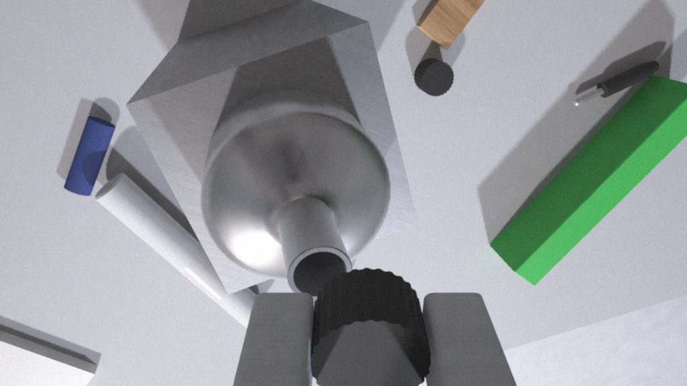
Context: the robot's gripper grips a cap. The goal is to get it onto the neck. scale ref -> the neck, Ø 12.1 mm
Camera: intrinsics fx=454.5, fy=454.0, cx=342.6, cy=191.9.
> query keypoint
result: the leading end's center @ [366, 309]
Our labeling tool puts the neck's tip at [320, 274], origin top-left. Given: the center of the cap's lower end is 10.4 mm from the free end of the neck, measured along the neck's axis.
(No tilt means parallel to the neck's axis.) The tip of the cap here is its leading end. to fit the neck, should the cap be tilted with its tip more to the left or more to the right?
left

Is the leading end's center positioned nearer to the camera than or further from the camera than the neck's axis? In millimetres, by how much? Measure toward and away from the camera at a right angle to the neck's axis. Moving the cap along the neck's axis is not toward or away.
Further, 2.1 mm

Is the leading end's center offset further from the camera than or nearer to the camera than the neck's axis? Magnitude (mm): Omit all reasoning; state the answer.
Further, 2.1 mm

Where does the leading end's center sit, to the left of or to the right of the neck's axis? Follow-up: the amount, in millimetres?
Right, 5.7 mm

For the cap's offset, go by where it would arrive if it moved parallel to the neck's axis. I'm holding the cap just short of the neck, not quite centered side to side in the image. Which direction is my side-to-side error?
Rightward.

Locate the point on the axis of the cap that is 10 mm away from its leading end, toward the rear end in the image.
[370, 358]

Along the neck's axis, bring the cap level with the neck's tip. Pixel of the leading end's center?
[352, 273]
